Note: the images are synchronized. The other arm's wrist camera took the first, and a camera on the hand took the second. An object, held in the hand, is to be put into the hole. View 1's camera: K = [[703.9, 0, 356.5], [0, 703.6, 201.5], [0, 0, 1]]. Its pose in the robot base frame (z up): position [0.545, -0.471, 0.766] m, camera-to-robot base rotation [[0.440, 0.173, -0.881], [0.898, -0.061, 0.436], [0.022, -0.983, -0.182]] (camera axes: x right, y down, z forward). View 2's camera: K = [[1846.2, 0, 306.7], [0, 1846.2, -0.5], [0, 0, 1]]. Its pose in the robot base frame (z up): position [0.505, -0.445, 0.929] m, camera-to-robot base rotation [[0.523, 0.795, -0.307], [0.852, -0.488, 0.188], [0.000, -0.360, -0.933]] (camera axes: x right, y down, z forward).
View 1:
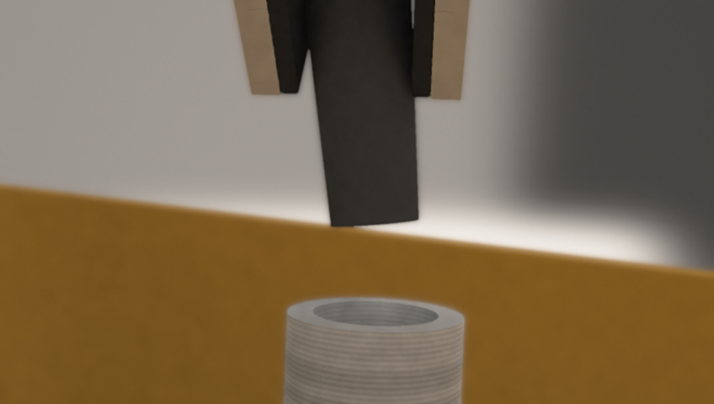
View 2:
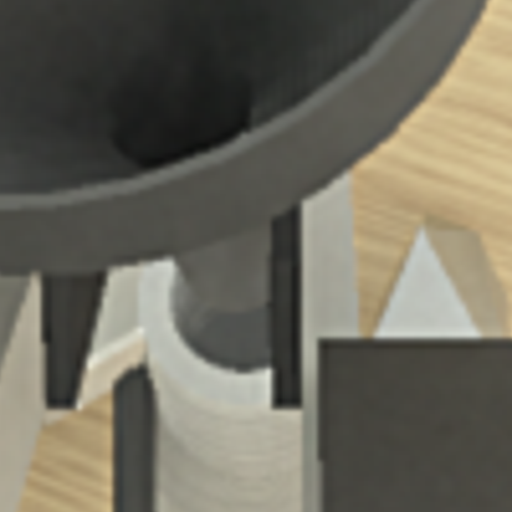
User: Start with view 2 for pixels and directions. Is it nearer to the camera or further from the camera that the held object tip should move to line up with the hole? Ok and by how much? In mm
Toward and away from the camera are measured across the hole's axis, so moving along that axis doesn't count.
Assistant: 0.0 mm
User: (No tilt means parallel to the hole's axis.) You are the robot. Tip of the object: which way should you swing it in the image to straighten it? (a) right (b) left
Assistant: b
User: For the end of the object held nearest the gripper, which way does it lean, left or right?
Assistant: left
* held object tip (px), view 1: (374, 223)
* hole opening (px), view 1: (375, 312)
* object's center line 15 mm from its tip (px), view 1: (365, 108)
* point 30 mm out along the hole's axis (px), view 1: (384, 82)
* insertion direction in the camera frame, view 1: [-0.04, 1.00, 0.04]
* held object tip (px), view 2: (238, 257)
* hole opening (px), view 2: (246, 297)
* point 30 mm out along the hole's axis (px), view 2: (237, 182)
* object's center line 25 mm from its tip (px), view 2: (197, 152)
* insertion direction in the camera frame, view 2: [0.00, 0.49, 0.87]
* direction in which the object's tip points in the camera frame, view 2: [0.11, 0.49, 0.86]
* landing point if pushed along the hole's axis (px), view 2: (241, 298)
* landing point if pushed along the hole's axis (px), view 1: (371, 312)
